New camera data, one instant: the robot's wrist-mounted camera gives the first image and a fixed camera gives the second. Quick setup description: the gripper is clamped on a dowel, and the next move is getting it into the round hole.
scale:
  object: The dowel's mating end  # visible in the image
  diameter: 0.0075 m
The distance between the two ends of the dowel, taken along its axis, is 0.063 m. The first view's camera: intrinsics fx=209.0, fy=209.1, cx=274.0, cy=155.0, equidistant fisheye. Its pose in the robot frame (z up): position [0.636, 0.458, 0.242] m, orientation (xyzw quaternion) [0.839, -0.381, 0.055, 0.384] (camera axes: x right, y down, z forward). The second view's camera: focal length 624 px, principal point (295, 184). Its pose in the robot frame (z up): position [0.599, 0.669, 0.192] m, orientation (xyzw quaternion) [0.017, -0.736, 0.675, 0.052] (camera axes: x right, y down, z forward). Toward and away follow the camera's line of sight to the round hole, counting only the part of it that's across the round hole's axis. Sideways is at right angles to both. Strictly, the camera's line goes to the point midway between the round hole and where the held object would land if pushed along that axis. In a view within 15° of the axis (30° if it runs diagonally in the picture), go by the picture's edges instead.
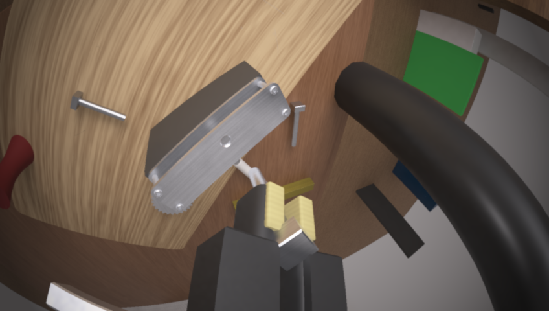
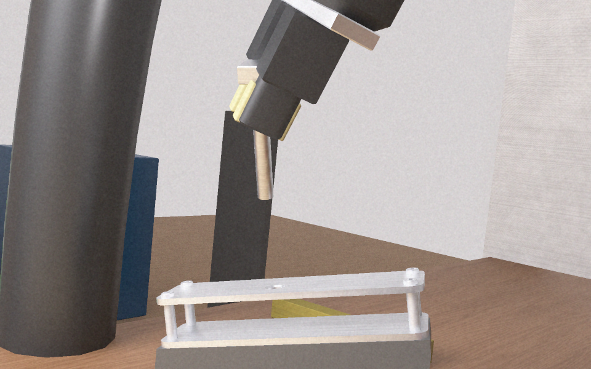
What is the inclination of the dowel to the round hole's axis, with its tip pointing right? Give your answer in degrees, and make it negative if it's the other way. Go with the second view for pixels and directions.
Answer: -2

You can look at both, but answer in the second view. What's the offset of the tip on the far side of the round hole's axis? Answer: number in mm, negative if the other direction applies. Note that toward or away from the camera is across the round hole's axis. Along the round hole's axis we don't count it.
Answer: 0

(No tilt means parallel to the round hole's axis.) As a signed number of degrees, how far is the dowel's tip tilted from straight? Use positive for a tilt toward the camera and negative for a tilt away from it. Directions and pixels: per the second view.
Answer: -21°

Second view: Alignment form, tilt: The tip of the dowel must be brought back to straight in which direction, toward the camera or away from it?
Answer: The tip must be brought back 21° toward the camera.
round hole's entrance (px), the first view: (226, 141)
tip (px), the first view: (254, 173)
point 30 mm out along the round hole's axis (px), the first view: (244, 162)
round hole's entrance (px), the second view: (274, 286)
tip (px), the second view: (265, 196)
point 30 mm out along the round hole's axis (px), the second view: (268, 223)
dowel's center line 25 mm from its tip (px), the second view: (262, 146)
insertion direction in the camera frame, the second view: [0.10, 0.99, 0.04]
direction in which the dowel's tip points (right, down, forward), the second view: [0.04, 0.92, 0.39]
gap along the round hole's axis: 43 mm
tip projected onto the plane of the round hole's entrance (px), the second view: (274, 286)
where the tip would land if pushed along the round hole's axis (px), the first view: (226, 141)
